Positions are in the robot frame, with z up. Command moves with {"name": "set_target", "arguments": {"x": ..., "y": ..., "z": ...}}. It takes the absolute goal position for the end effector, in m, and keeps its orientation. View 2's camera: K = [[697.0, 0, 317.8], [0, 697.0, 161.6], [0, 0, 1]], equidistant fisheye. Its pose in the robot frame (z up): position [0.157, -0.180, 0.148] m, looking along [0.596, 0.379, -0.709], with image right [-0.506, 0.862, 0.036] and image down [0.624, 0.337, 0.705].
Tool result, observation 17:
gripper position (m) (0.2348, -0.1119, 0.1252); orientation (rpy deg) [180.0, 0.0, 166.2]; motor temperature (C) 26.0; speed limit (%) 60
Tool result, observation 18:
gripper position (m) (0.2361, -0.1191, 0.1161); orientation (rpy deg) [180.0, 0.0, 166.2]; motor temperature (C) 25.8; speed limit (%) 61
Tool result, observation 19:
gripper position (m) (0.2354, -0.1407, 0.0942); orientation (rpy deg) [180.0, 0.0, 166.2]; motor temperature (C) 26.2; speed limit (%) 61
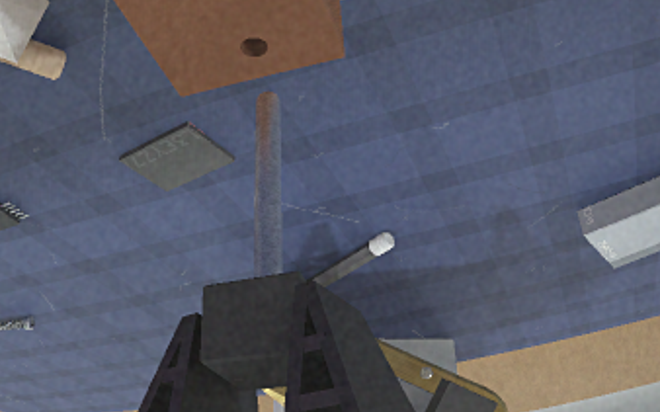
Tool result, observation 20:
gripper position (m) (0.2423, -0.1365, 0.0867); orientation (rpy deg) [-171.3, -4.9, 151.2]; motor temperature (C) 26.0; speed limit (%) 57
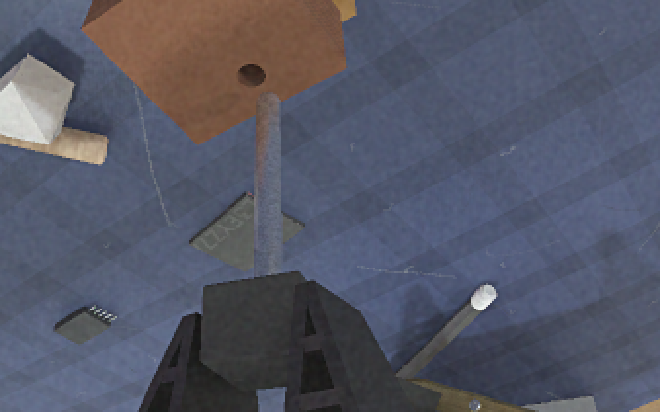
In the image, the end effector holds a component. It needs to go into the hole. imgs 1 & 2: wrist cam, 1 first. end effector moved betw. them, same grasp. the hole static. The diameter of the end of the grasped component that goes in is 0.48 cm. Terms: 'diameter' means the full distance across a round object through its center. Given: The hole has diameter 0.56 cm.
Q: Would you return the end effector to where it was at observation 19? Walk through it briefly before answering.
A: Now at (0.2423, -0.1365, 0.0867)
Move by (-0.0069, -0.0042, 0.0075)
x: 0.2423 - 0.0069 = 0.2354
y: -0.1365 - 0.0042 = -0.1407
z: 0.0867 + 0.0075 = 0.0942
So: {"name": "set_target", "arguments": {"x": 0.2354, "y": -0.1407, "z": 0.0942}}
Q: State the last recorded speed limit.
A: 57%
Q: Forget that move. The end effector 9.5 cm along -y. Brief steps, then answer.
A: Now at (0.2423, -0.1365, 0.0867)
Move by (0.0000, -0.0950, 0.0000)
x: 0.2423 + 0.0000 = 0.2423
y: -0.1365 - 0.0950 = -0.2315
z: 0.0867 + 0.0000 = 0.0867
So: {"name": "set_target", "arguments": {"x": 0.2423, "y": -0.2315, "z": 0.0867}}
